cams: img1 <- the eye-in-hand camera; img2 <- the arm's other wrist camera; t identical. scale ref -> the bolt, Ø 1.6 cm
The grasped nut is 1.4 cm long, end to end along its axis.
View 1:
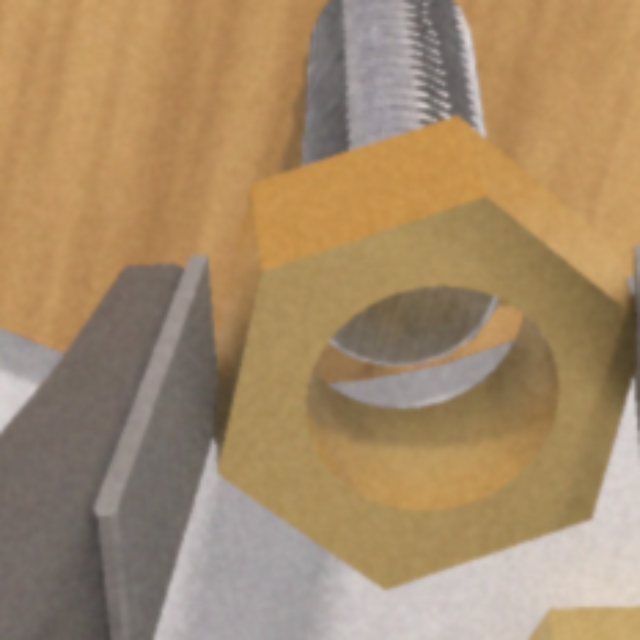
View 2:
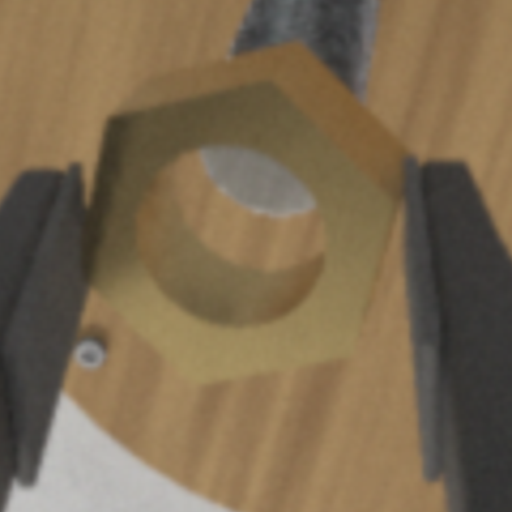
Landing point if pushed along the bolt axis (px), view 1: (407, 258)
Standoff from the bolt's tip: 8 mm
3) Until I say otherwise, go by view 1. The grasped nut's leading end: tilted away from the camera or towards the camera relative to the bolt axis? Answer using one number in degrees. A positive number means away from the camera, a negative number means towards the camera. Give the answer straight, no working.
-2.4
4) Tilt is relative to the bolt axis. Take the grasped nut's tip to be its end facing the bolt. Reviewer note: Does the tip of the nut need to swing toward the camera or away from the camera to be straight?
The tip needs to swing 2.4° away from the camera.
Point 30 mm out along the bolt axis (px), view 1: (406, 478)
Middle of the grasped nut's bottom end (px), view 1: (409, 304)
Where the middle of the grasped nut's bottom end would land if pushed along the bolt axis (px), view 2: (271, 157)
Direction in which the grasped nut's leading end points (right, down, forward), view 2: [0.16, -0.27, 0.95]
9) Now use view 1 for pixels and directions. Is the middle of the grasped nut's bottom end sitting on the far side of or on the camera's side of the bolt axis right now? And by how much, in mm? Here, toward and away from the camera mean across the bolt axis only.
1 mm to the camera's side
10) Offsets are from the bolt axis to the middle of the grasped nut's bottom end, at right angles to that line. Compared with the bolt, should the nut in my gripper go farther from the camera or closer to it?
It should go farther from the camera.
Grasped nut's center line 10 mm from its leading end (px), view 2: (239, 224)
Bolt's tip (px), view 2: (277, 143)
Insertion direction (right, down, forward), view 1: [-0.08, -0.36, 0.93]
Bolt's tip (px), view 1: (399, 275)
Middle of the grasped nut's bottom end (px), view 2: (262, 187)
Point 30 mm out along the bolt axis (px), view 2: (240, 271)
